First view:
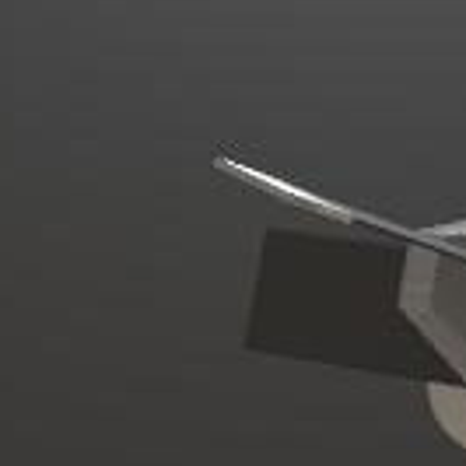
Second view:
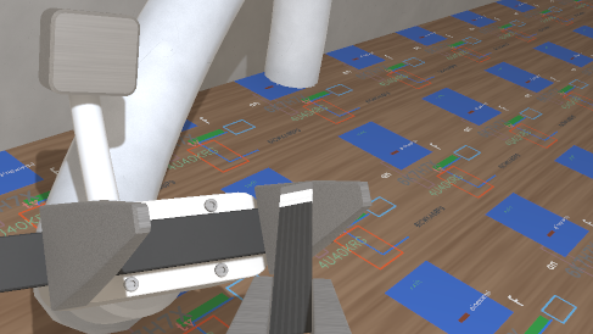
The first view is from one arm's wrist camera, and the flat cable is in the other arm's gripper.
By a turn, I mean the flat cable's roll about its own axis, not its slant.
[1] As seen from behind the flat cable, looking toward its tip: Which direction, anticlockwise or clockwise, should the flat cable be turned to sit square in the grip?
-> clockwise

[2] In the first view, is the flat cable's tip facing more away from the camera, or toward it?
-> toward
